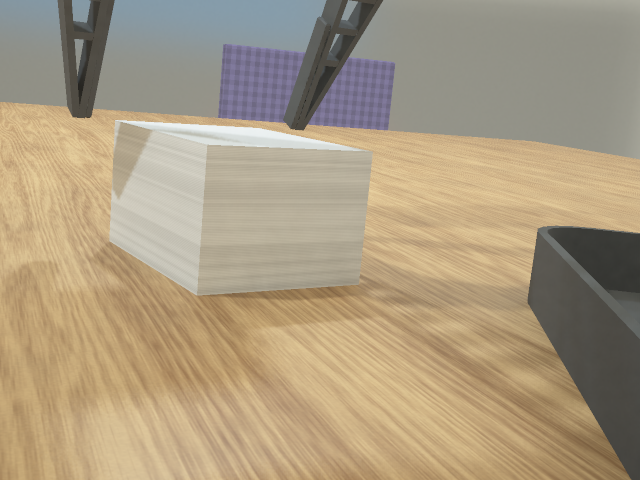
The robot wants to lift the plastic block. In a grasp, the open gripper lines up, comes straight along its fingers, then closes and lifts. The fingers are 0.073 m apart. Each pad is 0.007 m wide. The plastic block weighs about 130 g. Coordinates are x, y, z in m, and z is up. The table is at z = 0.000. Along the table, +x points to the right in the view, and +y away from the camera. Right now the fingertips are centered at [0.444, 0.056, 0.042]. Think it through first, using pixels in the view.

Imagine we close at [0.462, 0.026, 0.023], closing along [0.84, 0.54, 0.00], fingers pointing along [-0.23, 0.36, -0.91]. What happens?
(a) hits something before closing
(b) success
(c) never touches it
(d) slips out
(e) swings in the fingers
Open fingertips: [120, 190] and [333, 192]
Their height above the table: 0.023 m
Way in: clear.
The fingers overlap it by 0.021 m from their tips.
Width at the pads: 0.052 m
Once gripped, the pads press on it head-on.
Weight: about 130 g
Center of mass: [232, 199]
The pads can hold that.
Answer: b
